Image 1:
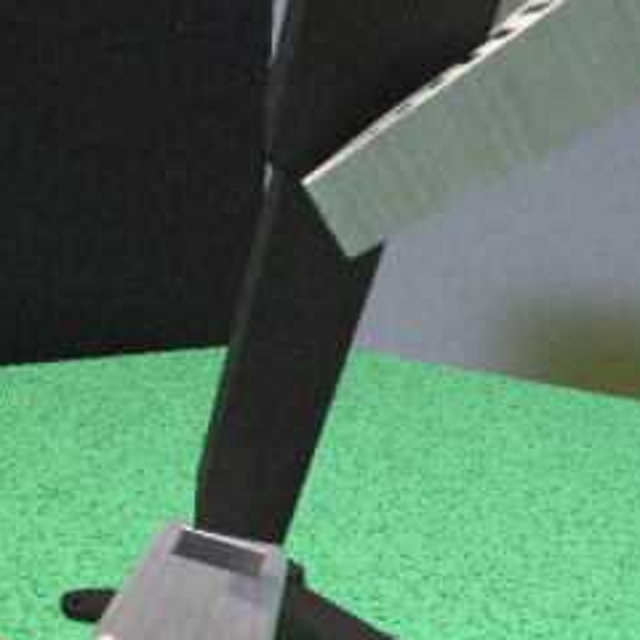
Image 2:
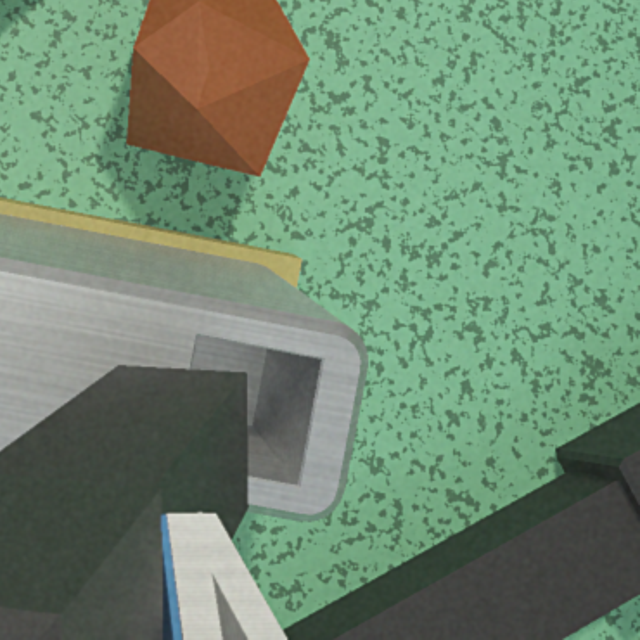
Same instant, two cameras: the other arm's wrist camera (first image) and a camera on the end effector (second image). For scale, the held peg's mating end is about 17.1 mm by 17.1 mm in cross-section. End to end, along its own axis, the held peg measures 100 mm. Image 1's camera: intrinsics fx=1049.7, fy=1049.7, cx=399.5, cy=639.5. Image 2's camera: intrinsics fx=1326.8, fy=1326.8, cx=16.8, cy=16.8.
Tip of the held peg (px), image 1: [238, 510]
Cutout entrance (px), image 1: [220, 552]
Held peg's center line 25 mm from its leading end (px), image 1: [270, 403]
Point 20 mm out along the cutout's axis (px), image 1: [246, 462]
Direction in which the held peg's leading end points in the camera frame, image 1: [-0.32, 0.68, 0.66]
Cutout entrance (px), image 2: [248, 411]
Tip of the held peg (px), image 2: [182, 435]
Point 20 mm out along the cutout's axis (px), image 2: [282, 454]
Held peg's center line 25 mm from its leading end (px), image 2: [140, 483]
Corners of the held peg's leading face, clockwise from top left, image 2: [118, 364], [247, 372], [248, 507], [119, 496]
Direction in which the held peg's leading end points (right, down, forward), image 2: [0.31, 0.08, 0.95]
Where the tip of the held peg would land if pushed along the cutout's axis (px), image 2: [166, 406]
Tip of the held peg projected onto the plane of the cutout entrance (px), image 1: [220, 572]
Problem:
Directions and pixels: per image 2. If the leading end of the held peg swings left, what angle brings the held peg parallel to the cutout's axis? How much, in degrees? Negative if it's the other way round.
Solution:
20.4
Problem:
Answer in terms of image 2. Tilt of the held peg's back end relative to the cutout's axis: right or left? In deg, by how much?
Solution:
20.4° left
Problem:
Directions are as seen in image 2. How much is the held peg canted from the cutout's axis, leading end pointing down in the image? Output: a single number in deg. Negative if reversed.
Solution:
3.3
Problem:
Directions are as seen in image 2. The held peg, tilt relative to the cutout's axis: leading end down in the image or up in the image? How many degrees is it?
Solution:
3.3° down
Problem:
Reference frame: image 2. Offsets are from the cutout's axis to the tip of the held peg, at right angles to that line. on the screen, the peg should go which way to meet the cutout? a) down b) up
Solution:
a
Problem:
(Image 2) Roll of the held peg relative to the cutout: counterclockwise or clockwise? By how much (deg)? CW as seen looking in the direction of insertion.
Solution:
11.6° counterclockwise
